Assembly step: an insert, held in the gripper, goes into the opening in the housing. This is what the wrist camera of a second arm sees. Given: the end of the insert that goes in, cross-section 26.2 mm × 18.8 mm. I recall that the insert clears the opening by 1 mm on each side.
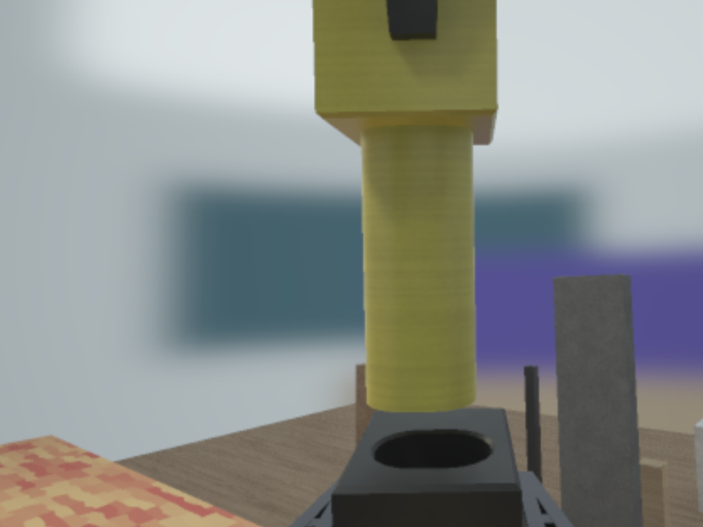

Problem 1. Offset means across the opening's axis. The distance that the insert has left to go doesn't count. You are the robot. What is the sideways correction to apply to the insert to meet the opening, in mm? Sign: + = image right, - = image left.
+2.4 mm
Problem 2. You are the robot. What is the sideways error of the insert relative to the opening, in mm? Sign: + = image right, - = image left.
-2.4 mm
